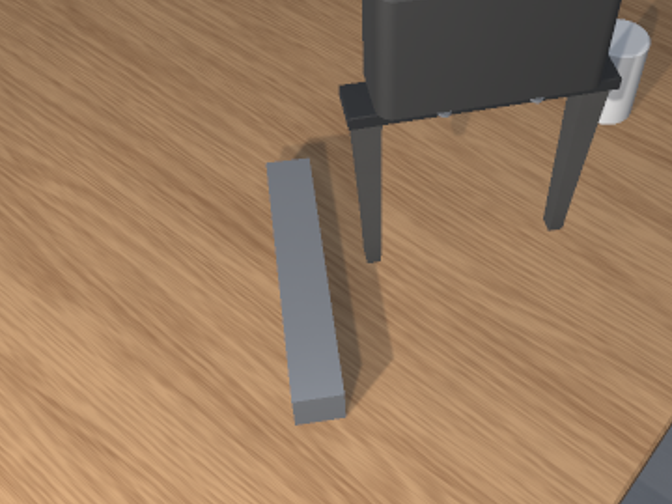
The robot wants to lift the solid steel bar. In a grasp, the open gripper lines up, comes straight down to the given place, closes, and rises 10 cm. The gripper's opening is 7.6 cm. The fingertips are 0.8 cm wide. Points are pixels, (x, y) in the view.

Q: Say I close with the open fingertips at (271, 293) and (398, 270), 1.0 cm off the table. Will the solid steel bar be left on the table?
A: No
